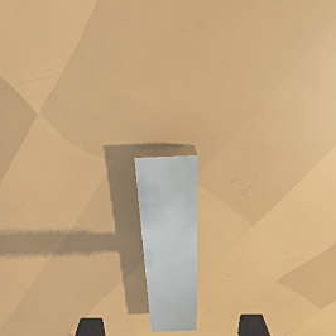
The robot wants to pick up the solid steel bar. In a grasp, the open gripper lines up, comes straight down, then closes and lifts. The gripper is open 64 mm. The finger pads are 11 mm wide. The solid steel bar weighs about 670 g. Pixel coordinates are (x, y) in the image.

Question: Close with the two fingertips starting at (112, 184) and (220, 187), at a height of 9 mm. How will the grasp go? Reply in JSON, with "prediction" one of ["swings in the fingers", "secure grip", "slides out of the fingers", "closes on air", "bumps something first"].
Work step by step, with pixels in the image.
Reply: Way in: clear.
The fingers overlap it by 11 mm from their tips.
Width at the pads: 33 mm
Once gripped, the pads press on it about 5° from head-on.
Weight: about 670 g
Center of mass: (170, 249), 44 mm horizontally from the middle of where it's gripped
That's more twist than the pads can resist.
Answer: {"prediction": "swings in the fingers"}
